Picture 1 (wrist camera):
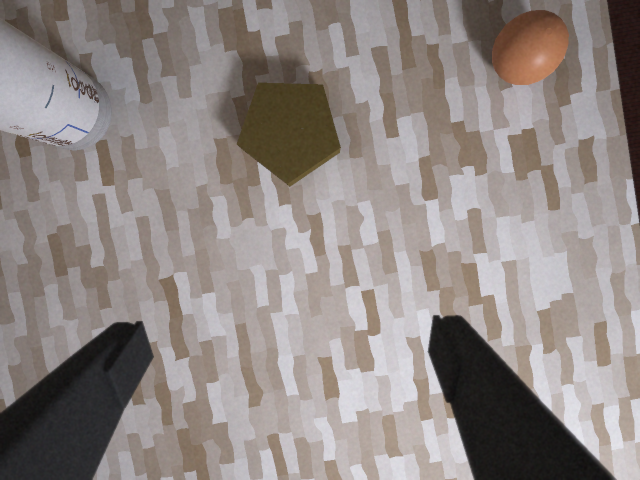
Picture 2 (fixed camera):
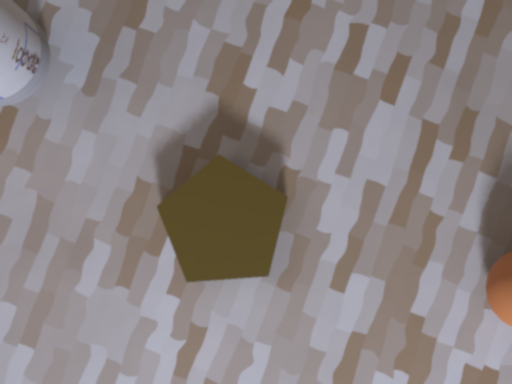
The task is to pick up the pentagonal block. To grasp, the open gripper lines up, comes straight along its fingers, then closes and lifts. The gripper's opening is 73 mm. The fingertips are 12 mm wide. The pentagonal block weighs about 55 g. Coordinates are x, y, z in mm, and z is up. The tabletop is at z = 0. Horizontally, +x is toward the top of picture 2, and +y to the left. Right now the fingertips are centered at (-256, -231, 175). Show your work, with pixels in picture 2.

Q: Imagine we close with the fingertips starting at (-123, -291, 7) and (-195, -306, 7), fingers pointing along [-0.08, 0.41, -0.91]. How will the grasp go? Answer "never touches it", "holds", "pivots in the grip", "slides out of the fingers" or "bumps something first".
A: Open fingertips: (270, 147) and (296, 275)
Their height above the table: 7 mm
Way in: clear.
The fingers overlap it by 11 mm from their tips.
They meet a corner or a slope.
That's too steep for friction to hold.
Answer: slides out of the fingers
